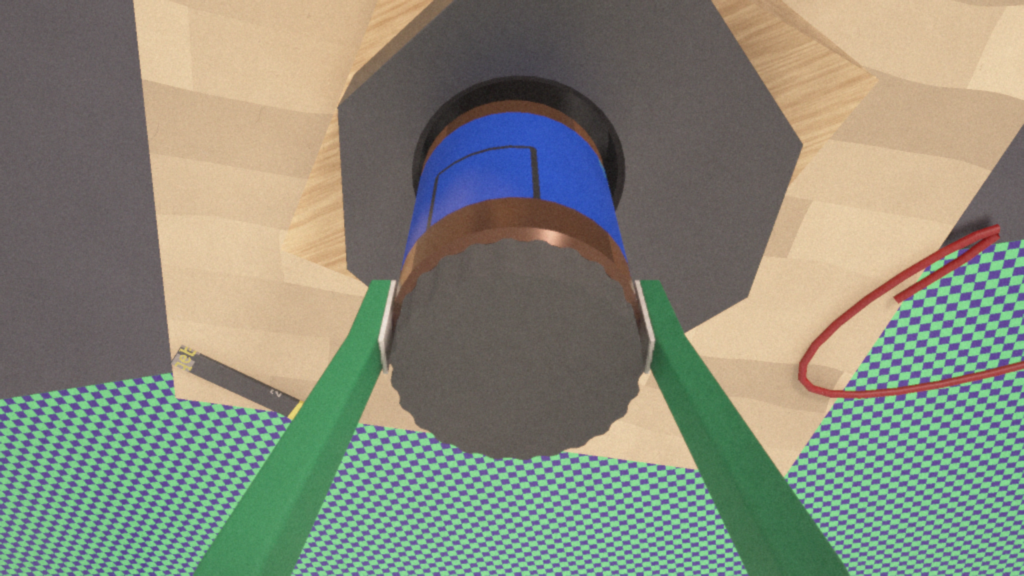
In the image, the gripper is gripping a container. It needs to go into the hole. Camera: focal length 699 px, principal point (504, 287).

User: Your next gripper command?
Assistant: It's lined up and straight, so push it straight in.

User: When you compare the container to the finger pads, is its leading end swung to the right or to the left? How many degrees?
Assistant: 0°

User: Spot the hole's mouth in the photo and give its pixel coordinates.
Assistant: (518, 180)

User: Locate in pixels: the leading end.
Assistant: (513, 185)

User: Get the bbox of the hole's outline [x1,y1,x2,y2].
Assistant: [418, 82, 618, 262]

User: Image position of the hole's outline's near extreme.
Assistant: (516, 82)

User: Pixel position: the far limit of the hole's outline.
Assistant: (520, 262)

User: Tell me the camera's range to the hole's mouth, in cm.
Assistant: 21.6 cm

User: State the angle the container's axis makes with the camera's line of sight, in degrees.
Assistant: 28

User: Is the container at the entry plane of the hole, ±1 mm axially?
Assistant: yes

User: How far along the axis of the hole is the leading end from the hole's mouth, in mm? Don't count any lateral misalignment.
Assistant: 0.2 mm

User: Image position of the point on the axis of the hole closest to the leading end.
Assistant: (518, 180)

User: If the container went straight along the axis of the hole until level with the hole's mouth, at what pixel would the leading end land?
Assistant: (513, 185)

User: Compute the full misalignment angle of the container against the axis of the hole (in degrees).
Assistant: 0
